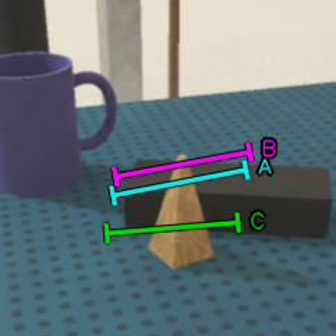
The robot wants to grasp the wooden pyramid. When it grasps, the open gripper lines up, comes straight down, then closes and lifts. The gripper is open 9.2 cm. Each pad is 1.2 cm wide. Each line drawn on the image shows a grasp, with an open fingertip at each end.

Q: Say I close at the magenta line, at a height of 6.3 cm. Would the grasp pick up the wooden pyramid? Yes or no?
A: Yes
